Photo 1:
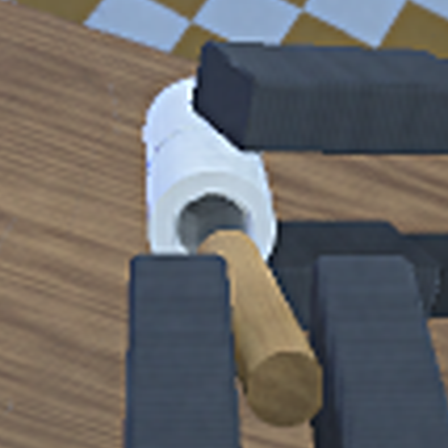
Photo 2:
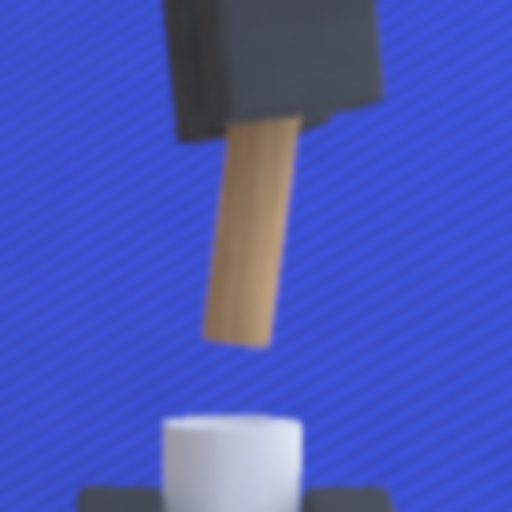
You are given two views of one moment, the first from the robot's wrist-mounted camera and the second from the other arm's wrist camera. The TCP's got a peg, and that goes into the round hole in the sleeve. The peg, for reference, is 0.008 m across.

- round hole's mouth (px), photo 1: [212, 230]
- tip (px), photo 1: [227, 260]
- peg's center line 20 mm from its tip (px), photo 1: [252, 315]
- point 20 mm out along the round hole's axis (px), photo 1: [220, 296]
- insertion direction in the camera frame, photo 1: [0.02, -0.37, 0.93]
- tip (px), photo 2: [235, 341]
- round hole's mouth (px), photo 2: [231, 423]
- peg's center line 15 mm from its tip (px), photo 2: [251, 213]
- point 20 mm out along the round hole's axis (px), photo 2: [232, 254]
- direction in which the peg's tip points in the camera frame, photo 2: [-0.11, 0.98, 0.16]
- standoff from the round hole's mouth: 9.7 mm
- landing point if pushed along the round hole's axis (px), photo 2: [234, 424]
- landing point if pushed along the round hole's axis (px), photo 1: [223, 230]

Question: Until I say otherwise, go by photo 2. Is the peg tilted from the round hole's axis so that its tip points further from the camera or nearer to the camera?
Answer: further

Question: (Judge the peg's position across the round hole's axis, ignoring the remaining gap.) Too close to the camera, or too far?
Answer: Too close.

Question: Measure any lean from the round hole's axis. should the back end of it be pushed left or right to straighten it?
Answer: left

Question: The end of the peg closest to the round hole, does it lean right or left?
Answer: It leans left.
